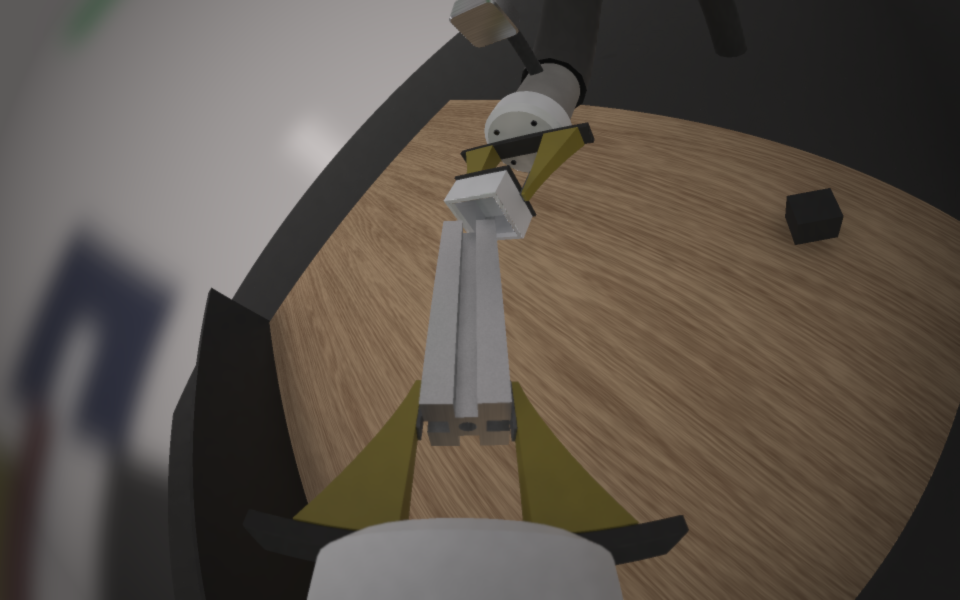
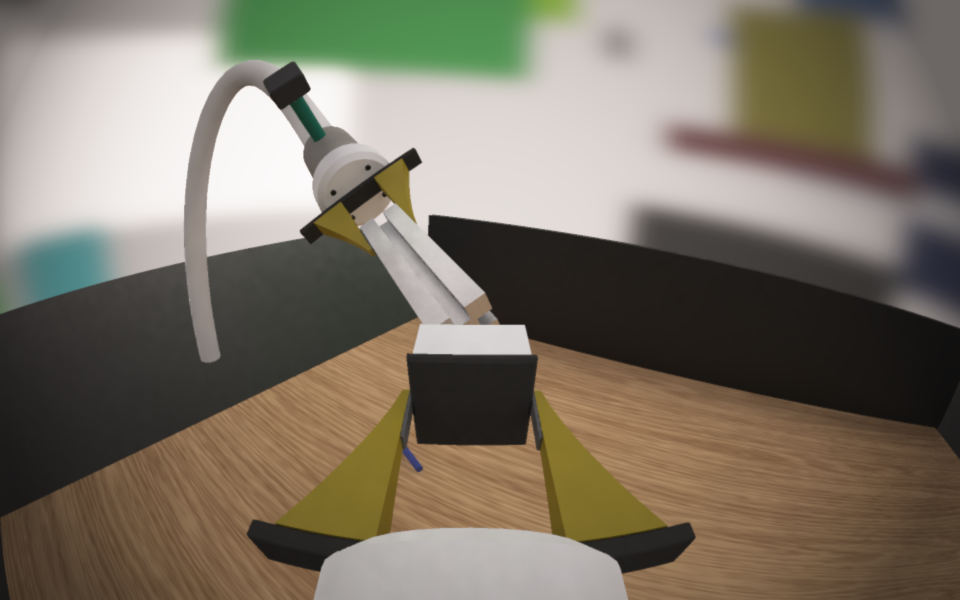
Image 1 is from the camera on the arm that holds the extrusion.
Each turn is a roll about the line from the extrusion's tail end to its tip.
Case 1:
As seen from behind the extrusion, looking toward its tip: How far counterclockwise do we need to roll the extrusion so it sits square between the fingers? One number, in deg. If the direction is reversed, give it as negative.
-4
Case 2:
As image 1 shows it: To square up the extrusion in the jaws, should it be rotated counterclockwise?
No
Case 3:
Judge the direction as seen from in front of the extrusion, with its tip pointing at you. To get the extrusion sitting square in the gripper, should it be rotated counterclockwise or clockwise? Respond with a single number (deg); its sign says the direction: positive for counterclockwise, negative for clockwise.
4
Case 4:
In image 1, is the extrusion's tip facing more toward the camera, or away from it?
Away
